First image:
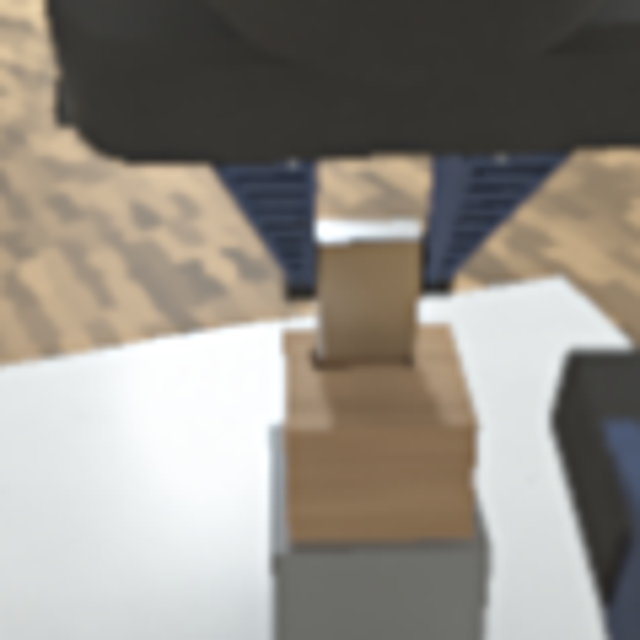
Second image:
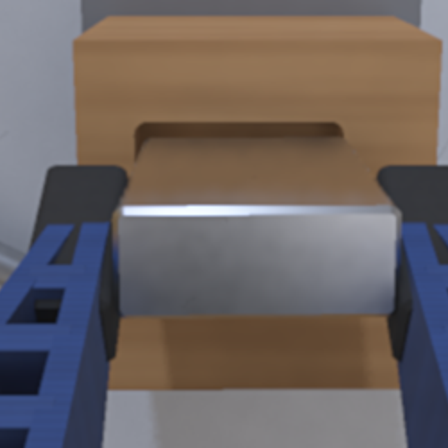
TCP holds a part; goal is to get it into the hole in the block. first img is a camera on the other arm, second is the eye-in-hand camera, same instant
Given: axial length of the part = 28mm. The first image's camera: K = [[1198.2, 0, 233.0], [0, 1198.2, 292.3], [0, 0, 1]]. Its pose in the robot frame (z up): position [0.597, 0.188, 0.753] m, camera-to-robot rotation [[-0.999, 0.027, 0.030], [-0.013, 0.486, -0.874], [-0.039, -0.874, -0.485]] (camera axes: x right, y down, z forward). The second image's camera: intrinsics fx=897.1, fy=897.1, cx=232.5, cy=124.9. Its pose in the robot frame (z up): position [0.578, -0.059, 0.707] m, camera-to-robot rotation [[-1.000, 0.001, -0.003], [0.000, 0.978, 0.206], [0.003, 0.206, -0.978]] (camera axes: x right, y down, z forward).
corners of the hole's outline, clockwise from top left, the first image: (309, 346), (410, 344), (416, 368), (311, 370)
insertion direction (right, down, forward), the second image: [0.00, -0.21, 0.98]
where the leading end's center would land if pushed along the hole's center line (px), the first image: (365, 358)
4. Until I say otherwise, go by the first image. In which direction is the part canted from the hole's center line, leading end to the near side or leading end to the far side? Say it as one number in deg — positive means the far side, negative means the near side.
-2
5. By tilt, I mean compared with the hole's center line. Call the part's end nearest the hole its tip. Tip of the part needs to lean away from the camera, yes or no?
Yes
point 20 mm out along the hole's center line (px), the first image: (363, 277)
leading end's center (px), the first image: (365, 348)
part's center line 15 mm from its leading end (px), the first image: (367, 287)
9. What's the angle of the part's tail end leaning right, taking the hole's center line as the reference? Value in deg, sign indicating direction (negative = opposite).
1
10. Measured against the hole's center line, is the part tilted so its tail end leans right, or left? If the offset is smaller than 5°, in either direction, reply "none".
none
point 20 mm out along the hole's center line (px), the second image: (241, 223)
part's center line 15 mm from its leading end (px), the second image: (250, 216)
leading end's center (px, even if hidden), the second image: (245, 177)
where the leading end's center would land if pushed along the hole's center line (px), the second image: (245, 171)
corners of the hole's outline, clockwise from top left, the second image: (133, 121), (344, 121), (341, 209), (135, 209)
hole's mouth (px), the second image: (238, 166)
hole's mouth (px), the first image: (361, 357)
